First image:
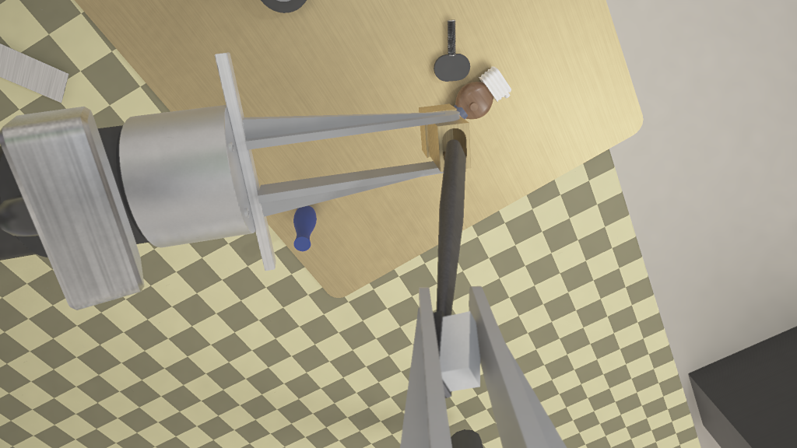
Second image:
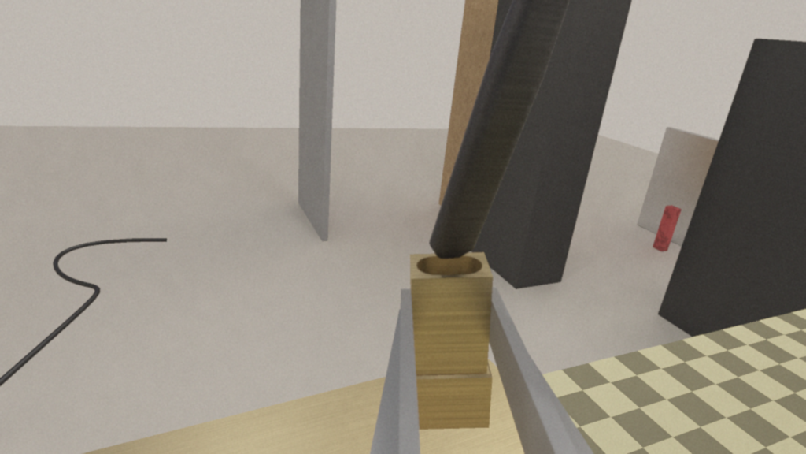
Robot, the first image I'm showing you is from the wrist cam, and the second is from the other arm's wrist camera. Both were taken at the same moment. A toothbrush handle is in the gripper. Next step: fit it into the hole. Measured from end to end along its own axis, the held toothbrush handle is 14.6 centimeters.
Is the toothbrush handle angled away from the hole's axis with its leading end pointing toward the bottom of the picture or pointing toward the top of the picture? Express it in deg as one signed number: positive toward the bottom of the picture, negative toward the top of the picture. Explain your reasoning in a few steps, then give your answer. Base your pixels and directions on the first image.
Leading end at [456, 148]
50 mm back along its center line: [452, 201]
If it were straight, that would be at [481, 175]
The difference has a component of 27.8 px toward the bottom of the picture
At about 2.19 px/mm, that's 27.8 / 2.19 = 12.7 mm
Its tail end leans asin(12.7 / 50) = 15° that way, so its leading end points toward the top of the picture
So: -15

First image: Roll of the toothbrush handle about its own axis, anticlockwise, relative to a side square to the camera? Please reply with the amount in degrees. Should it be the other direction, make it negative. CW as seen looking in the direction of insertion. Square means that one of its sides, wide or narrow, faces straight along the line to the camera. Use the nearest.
26

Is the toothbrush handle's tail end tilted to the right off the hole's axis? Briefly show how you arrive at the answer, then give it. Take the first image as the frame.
Leading end at [456, 148]
50 mm back along its center line: [452, 201]
If it were straight, that would be at [481, 175]
The difference has a component of 26.0 px to the left
At about 2.25 px/mm, that's 26.0 / 2.25 = 11.6 mm
Its tail end leans asin(11.6 / 50) = 13° that way, so its leading end points to the right
So: No

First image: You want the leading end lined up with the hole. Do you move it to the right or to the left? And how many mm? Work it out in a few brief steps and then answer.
Leading end at [456, 148], hole at [454, 147]
Gap along the axis ≈ 3.9 mm
Pushed straight in, it lands at [455, 147]
Its miss has a component of 0.3 px to the right
Scale that way ≈ 1.84 px/mm
Offset = 0.3 / 1.84 = 0.2 mm
So: 0.2 mm left

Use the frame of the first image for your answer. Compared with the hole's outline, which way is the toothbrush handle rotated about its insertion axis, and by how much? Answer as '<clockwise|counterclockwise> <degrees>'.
counterclockwise 20

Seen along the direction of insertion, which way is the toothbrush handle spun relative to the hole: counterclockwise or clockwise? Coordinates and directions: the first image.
It's spun counterclockwise.

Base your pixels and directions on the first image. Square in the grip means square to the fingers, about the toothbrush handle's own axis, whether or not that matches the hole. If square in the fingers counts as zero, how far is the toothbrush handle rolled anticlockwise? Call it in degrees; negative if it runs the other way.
24
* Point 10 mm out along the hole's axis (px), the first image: [458, 152]
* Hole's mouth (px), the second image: [449, 264]
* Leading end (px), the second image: [448, 253]
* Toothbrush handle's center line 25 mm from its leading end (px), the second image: [472, 188]
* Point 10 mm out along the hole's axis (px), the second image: [449, 236]
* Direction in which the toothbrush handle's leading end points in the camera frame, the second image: [-0.22, 0.77, 0.60]
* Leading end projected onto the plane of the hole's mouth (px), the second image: [448, 264]
